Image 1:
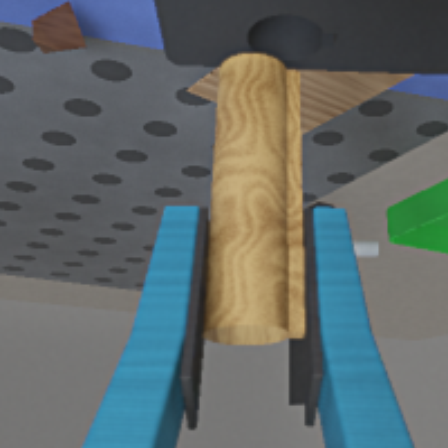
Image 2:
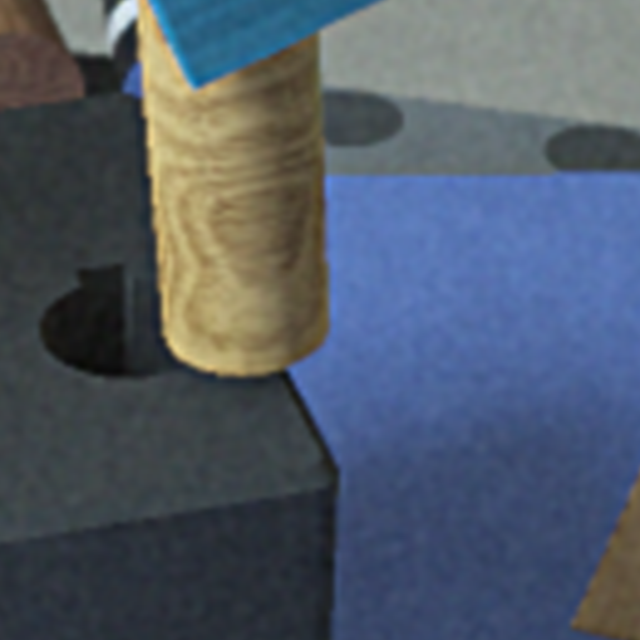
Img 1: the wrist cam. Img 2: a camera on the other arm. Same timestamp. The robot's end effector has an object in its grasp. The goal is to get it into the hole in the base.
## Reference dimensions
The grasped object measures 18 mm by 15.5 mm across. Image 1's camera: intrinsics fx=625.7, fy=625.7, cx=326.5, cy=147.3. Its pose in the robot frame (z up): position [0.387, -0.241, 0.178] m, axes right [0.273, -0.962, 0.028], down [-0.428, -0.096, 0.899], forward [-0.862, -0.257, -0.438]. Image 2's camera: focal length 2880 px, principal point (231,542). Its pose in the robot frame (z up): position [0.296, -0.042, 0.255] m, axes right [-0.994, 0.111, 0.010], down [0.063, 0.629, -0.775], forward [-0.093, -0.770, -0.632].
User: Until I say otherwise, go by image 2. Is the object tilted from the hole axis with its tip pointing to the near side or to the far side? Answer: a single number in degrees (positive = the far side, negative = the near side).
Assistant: 1
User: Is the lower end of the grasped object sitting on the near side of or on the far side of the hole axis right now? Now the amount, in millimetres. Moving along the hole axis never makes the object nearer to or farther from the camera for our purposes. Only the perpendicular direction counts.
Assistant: 4 mm to the near side
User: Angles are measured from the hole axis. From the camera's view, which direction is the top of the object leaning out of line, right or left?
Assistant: Left
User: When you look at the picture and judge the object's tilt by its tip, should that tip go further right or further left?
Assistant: The tip should go further left.
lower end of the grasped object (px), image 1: (253,75)
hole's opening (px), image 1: (286,39)
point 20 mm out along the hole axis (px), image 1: (285,121)
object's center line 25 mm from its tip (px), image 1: (251,173)
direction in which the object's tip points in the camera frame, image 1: [-0.04, -0.87, 0.50]
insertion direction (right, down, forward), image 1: [-0.03, -0.90, 0.44]
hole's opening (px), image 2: (126,327)
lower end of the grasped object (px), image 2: (247,325)
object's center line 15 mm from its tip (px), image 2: (239,190)
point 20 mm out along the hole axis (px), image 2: (123,146)
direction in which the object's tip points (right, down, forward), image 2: [0.05, 0.76, 0.64]
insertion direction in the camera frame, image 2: [-0.01, 0.78, 0.63]
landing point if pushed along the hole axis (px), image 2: (247,352)
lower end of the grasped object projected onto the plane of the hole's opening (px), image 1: (253,63)
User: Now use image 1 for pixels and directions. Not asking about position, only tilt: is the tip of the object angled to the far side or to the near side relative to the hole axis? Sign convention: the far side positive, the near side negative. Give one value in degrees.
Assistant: 4
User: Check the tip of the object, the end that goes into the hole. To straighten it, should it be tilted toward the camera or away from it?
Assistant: Toward the camera
